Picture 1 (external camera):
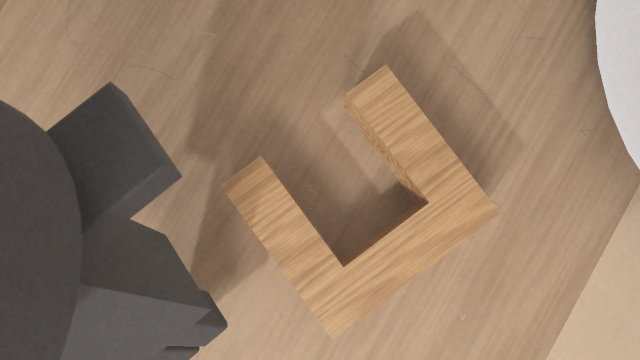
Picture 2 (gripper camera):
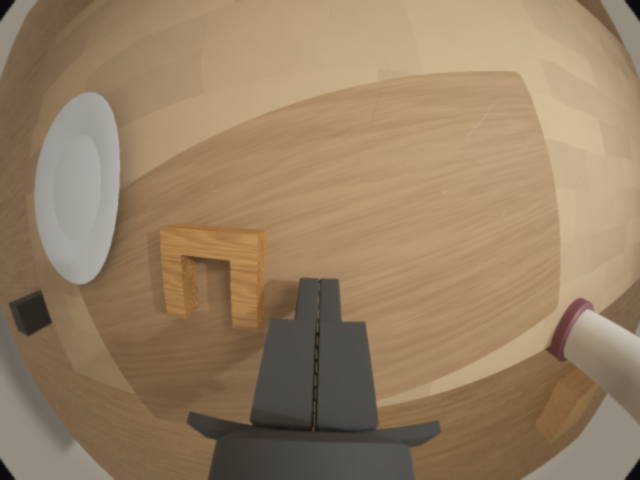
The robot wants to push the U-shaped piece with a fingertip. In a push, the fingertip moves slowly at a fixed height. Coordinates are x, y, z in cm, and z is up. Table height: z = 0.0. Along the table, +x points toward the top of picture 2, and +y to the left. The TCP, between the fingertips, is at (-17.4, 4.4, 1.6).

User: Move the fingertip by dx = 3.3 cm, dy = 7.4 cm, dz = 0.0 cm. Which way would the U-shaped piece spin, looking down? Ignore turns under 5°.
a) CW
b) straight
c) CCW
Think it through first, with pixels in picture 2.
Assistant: The push goes from (319, 287) to (211, 237).
In picture 2, it goes mostly left.
The center of mass is at (211, 267).
The push's line passes above the center of mass.
Pushing left, above the center of mass, turns it counterclockwise.
Answer: c

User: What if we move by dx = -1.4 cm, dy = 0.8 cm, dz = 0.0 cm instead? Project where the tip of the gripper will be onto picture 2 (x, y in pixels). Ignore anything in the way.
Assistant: (308, 305)
